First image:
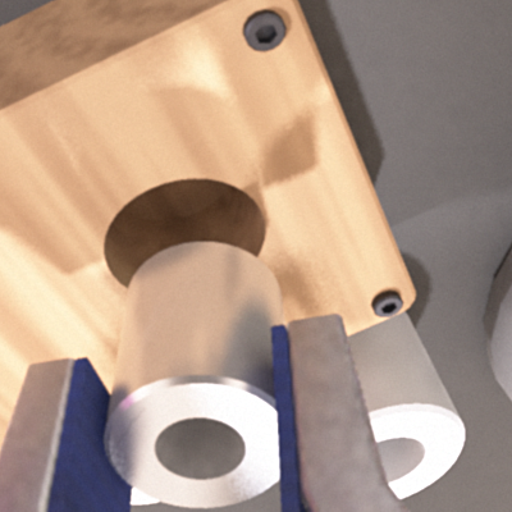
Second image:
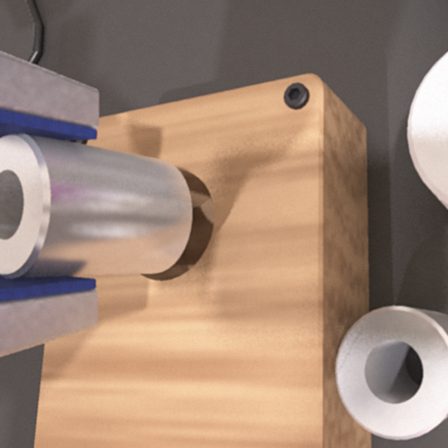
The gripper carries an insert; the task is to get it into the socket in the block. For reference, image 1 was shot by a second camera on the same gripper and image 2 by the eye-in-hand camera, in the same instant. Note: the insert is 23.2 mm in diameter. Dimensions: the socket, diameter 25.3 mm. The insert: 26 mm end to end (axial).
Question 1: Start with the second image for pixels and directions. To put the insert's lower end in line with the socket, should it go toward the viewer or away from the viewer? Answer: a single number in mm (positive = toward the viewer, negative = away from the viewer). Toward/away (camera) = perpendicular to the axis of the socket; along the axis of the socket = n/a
-4.7

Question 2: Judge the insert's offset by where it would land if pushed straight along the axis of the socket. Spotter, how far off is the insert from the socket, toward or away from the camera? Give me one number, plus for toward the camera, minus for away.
+4.7 mm

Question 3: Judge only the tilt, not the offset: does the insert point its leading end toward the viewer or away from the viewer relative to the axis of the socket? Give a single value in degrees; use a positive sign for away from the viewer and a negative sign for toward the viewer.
-8

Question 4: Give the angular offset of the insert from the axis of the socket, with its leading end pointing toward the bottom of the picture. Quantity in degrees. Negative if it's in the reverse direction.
-10

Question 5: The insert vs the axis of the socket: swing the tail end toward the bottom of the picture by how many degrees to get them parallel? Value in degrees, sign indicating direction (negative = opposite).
-10
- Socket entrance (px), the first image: (186, 242)
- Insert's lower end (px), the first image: (204, 304)
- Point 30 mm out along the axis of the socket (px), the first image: (223, 410)
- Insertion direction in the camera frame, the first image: [-0.19, -0.57, 0.80]
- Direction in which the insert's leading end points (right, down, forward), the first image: [0.00, -0.48, 0.88]
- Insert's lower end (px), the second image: (153, 216)
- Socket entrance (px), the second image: (166, 224)
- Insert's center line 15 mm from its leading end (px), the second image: (75, 210)
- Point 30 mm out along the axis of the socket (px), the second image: (31, 187)
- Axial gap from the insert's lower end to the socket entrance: 8.7 mm
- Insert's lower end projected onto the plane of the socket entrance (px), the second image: (184, 224)
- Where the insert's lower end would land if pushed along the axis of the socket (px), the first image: (194, 262)

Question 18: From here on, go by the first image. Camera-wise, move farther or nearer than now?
Nearer
